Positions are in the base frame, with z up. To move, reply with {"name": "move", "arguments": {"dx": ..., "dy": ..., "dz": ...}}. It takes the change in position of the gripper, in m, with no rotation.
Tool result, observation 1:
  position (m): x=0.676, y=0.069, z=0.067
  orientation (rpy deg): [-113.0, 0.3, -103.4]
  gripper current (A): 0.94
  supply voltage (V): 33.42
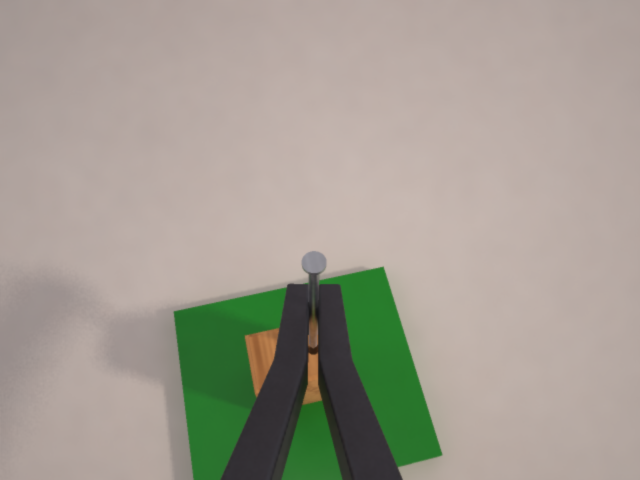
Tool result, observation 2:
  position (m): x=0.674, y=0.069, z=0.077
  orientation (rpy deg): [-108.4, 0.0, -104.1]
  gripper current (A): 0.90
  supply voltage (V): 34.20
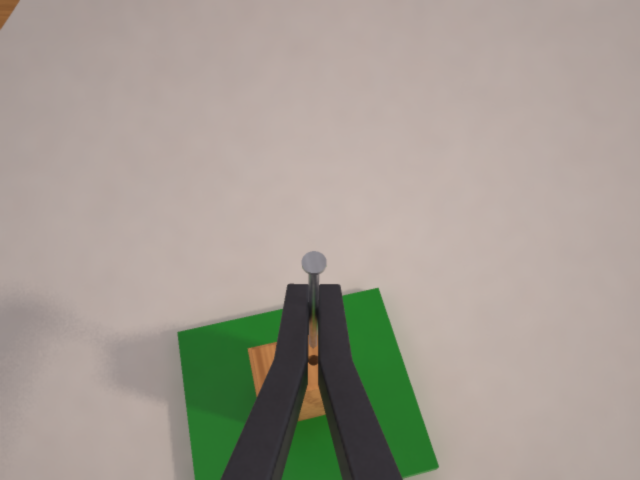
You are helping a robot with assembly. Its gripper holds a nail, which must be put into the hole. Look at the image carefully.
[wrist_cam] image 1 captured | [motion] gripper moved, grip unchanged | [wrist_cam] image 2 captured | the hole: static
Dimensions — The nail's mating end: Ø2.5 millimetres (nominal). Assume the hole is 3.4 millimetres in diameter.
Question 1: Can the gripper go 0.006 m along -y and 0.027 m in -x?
{"name": "move", "arguments": {"dx": -0.027, "dy": -0.006, "dz": 0.000}}
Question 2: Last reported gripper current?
0.90 A
